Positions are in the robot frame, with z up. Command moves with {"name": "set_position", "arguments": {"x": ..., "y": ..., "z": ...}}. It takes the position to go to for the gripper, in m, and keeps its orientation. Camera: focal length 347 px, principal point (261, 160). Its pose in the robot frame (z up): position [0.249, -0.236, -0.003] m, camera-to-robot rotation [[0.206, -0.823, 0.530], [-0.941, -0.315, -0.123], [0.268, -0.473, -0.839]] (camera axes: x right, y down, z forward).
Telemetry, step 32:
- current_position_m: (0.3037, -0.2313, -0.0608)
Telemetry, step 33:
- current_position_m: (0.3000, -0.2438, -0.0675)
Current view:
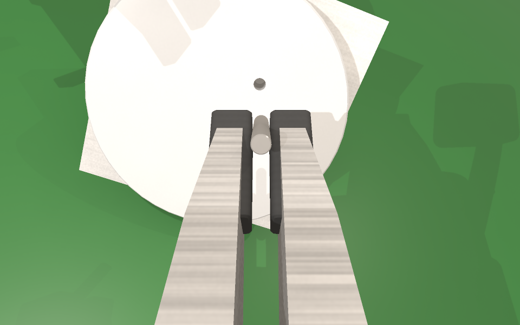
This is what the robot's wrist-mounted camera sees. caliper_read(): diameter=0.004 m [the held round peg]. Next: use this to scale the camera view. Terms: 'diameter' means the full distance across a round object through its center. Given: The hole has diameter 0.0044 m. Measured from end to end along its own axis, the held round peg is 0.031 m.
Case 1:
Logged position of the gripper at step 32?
(0.3037, -0.2313, -0.0608)
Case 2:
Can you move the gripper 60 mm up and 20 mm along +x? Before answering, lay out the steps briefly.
Now at (0.3000, -0.2438, -0.0675)
Move by (0.0200, 0.0000, 0.0600)
x: 0.3000 + 0.0200 = 0.3200
y: -0.2438 + 0.0000 = -0.2438
z: -0.0675 + 0.0600 = -0.0075
Final answer: {"name": "set_position", "arguments": {"x": 0.3200, "y": -0.2438, "z": -0.0075}}
